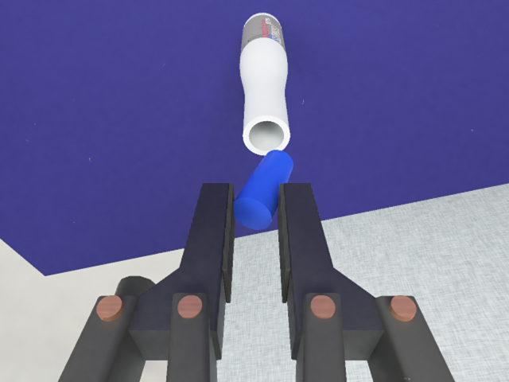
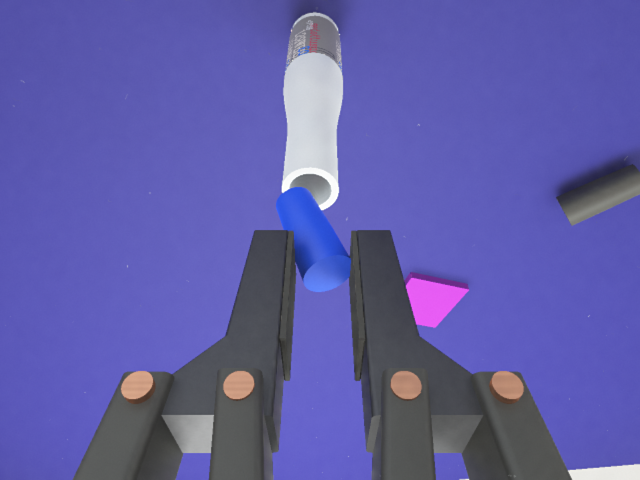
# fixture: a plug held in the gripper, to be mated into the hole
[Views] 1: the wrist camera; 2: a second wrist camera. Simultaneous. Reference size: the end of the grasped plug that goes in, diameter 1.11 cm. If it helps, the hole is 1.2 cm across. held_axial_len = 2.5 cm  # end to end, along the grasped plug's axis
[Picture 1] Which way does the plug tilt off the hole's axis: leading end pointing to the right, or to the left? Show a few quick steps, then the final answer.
Leading end at (278, 162)
20 mm back along its center line: (257, 201)
If it were straight, that would be at (282, 205)
The difference has a component of 24.1 px to the left
At about 3.54 px/mm, that's 24.1 / 3.54 = 6.8 mm
Its tail end leans asin(6.8 / 20) = 20° that way, so its leading end points to the right
Answer: Right
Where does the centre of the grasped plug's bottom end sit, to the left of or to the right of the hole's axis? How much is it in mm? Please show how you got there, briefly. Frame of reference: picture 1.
Leading end at (278, 162), hole at (266, 136)
Gap along the axis ≈ 9.4 mm
Pushed straight in, it lands at (277, 146)
Its miss has a component of 10.4 px to the right
Scale that way ≈ 2.93 px/mm
Offset = 10.4 / 2.93 = 3.5 mm
Answer: Right, 3.5 mm
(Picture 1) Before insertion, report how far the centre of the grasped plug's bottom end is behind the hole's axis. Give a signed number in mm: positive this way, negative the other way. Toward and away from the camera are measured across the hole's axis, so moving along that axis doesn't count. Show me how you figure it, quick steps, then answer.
Picture 1: leading end at (278, 162), hole at (266, 136)
Picture 2: leading end at (294, 202), hole at (310, 190)
Let g be the gap along the axis, d the offset away from picture 1's camera, and s the offset to the right in picture 1
s ≈ 3.5 mm
In picture 1 it looks 8.5 mm out along the axis: 0.54 g + 0.84 d - 0.02 s = 8.5
In picture 2 it looks 3.1 mm out along the axis: 0.64 g - 0.77 d + 0.1 s = 3.1
Solving: g = 9.3 mm, d = 4.2 mm
Answer: 4.2
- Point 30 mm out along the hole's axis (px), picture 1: (268, 196)
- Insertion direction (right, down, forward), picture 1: [0.00, -0.66, 0.76]
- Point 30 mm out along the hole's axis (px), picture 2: (307, 273)
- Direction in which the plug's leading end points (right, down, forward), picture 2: [-0.34, -0.67, 0.65]
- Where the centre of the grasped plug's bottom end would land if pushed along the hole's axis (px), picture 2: (295, 179)
